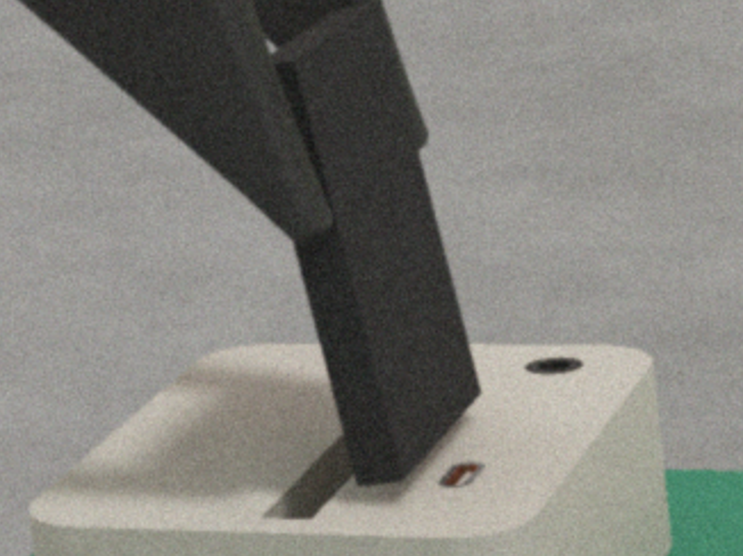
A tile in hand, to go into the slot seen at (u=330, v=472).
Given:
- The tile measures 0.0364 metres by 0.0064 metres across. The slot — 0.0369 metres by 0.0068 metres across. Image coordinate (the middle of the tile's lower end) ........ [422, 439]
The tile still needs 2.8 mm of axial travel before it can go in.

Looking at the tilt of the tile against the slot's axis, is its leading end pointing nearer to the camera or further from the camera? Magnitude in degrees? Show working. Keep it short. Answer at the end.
If it were straight, the tile would be seen about 73° from end-on
It's seen about 76° from end-on
Its tail end leans 76 - 73 = 3° further from the camera, so its leading end points nearer to the camera
So: nearer, 3 degrees
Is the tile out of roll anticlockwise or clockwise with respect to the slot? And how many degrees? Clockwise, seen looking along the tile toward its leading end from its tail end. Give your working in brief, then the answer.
Across its leading end, its midline runs from [399, 442] to [445, 436]
Matched to the slot, that would run from [399, 442] to [445, 436]
So it's rolled about 0°
So: 0 degrees
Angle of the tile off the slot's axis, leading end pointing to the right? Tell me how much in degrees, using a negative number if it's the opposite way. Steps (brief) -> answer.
Leading end at [422, 439]
50 mm back along its center line: [324, 70]
If it were straight, that would be at [381, 64]
The difference has a component of 56.6 px to the left
At about 7.79 px/mm, that's 56.6 / 7.79 = 7.3 mm
Its tail end leans asin(7.3 / 50) = 8° that way, so its leading end points to the right
So: 8
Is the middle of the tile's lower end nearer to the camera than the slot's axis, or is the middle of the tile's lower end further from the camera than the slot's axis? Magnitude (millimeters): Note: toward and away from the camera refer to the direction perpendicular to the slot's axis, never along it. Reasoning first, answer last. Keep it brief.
Leading end at [422, 439], slot at [330, 472]
Gap along the axis ≈ 2.8 mm
Pushed straight in, it lands at [424, 460]
Its miss has a component of 4.0 px further from the camera
Scale that way ≈ 2.37 px/mm
Offset = 4.0 / 2.37 = 1.7 mm
So: further, 1.7 mm
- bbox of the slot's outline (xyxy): [259, 428, 396, 519]
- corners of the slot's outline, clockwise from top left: [347, 428], [396, 428], [311, 519], [259, 518]
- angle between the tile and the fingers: 21 degrees
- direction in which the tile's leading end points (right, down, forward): [0.26, 0.97, 0.03]
